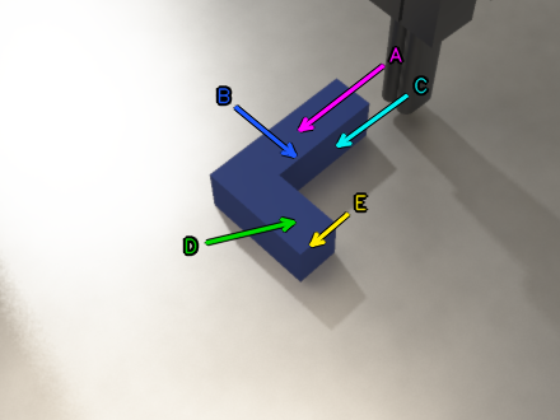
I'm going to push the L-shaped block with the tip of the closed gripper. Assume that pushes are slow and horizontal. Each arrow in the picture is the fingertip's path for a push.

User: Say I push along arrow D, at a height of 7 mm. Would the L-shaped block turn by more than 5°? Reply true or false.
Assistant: true
